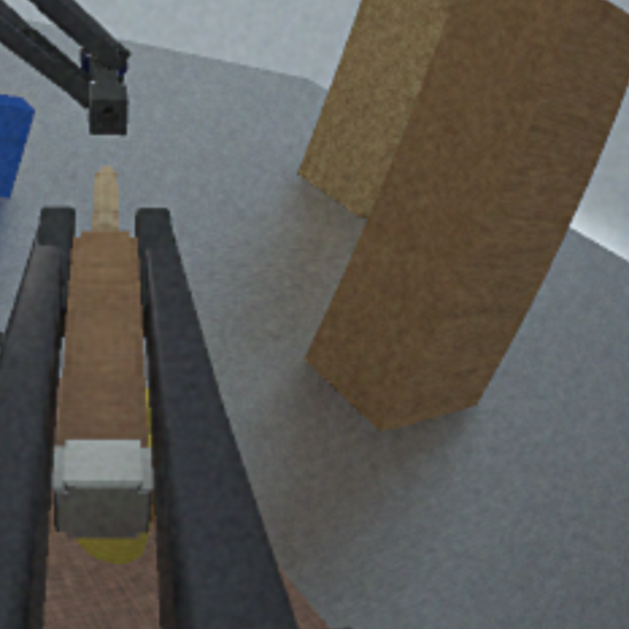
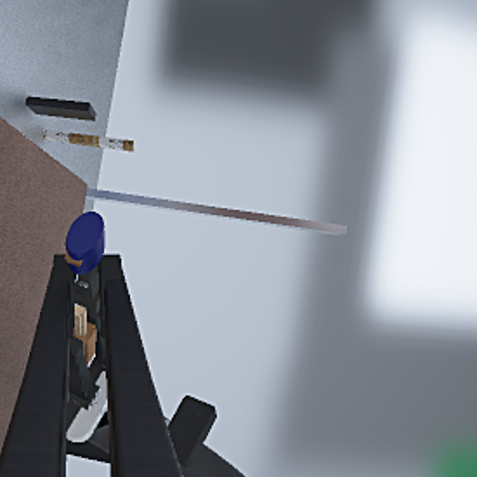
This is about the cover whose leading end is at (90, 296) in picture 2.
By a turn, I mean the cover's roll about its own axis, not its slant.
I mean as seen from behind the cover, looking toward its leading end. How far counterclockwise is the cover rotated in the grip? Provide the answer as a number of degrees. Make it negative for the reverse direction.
-27
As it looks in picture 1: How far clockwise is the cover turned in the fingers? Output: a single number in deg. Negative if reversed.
-27
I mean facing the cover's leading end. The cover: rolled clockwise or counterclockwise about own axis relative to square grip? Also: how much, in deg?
27° counterclockwise
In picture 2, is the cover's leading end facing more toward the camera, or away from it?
Away
